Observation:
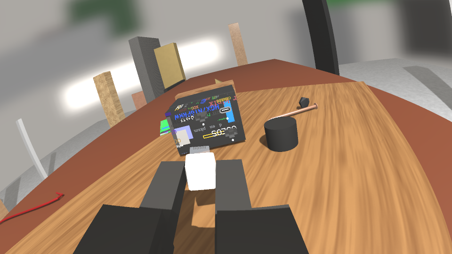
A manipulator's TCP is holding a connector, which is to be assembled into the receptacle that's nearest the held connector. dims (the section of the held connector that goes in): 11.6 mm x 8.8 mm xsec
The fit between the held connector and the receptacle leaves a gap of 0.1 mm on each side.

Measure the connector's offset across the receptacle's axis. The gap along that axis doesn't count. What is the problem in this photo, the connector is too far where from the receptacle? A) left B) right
B
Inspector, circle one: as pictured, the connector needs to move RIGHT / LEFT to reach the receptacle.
Left
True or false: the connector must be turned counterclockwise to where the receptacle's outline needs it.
True
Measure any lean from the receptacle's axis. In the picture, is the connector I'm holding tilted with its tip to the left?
Yes
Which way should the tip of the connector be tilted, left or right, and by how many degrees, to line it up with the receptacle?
Right, 5.7 degrees
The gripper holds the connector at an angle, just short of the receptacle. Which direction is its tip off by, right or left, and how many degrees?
Left, 5.7 degrees
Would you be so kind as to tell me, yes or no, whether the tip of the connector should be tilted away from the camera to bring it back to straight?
No
